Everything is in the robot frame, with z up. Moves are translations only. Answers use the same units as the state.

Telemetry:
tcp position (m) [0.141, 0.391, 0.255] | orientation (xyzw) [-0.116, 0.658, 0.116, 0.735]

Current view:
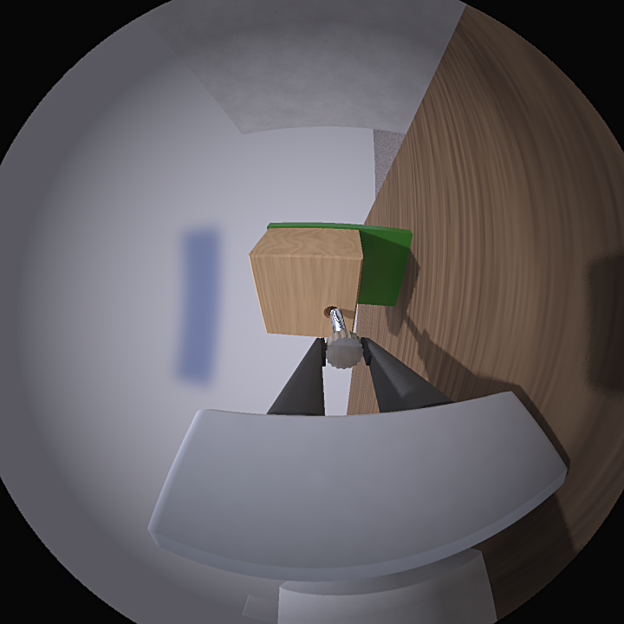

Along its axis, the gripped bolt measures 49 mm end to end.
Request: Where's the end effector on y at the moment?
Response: 0.391

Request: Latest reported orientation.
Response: [-0.116, 0.658, 0.116, 0.735]

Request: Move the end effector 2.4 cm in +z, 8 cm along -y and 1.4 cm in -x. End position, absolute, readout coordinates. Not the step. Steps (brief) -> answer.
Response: Now at [0.141, 0.391, 0.255]
Move by [-0.014, -0.080, 0.024]
x: 0.141 - 0.014 = 0.127
y: 0.391 - 0.080 = 0.311
z: 0.255 + 0.024 = 0.279
So: [0.127, 0.311, 0.279]
